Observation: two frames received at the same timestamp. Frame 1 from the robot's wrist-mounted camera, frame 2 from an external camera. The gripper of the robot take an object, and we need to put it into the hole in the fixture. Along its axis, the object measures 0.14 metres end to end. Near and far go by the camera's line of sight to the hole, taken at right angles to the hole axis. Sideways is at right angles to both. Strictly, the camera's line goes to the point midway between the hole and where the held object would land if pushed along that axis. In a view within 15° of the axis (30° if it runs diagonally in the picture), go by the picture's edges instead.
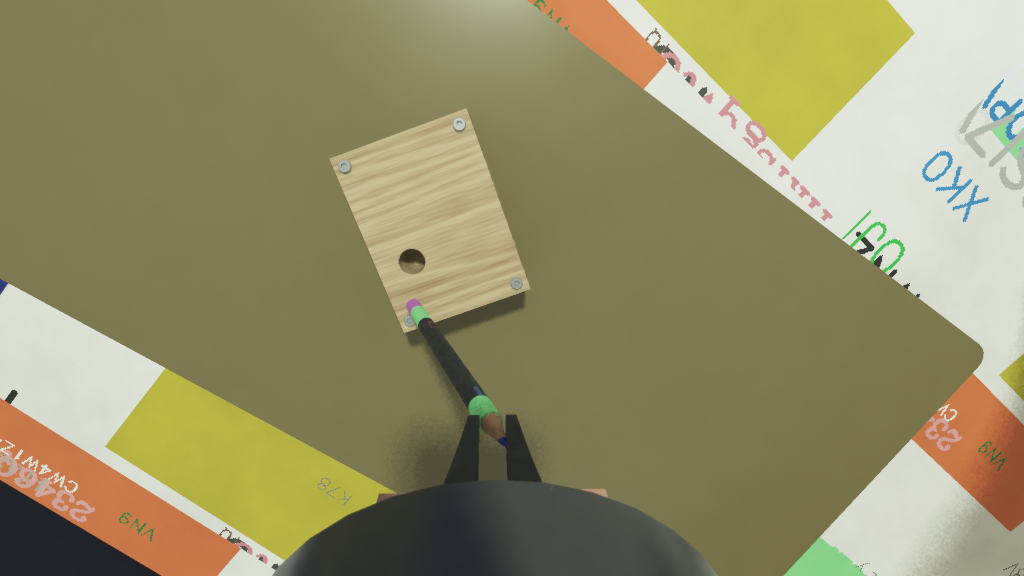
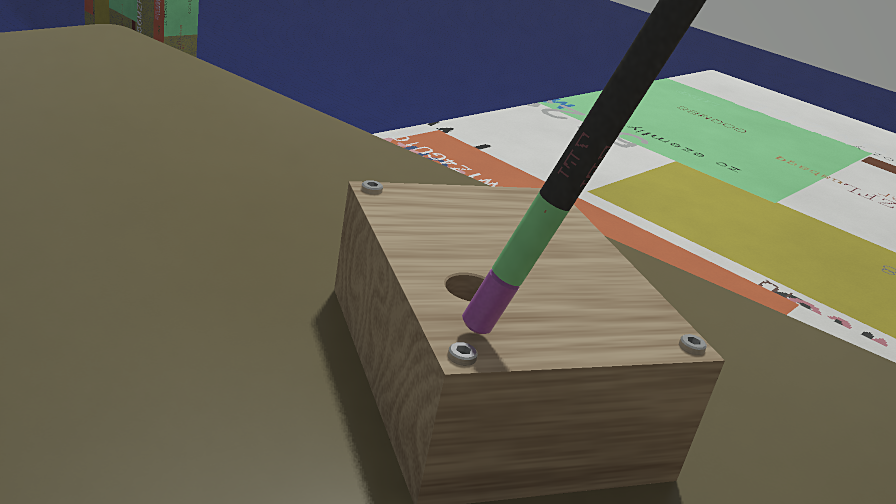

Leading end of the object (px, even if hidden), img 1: (413, 305)
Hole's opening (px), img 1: (412, 262)
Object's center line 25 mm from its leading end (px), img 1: (422, 319)
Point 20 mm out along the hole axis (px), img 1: (405, 271)
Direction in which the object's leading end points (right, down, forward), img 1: [-0.34, -0.23, 0.91]
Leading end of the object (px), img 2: (474, 326)
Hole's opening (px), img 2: (472, 287)
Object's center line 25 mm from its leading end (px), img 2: (534, 232)
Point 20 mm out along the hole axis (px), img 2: (489, 211)
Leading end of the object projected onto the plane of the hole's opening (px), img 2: (472, 336)
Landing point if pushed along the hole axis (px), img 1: (413, 303)

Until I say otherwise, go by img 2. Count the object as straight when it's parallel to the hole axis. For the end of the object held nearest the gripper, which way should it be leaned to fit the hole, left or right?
left

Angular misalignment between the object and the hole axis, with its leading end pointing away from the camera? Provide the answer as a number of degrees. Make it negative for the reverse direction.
-3

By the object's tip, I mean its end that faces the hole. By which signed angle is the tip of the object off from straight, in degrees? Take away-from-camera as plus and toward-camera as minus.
-3°

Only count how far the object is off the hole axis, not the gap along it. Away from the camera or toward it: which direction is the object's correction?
Away from the camera.

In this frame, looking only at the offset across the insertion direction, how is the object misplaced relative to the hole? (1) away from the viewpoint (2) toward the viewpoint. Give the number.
2
